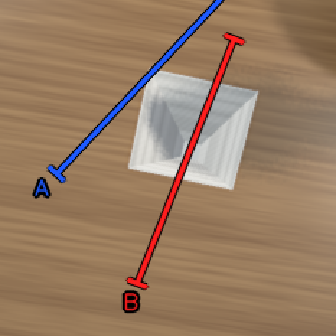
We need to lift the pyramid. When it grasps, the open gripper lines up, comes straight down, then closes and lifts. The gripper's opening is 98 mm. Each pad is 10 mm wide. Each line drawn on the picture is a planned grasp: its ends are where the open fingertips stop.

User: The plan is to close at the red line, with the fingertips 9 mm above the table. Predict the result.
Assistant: It slips out of the fingers as they lift.
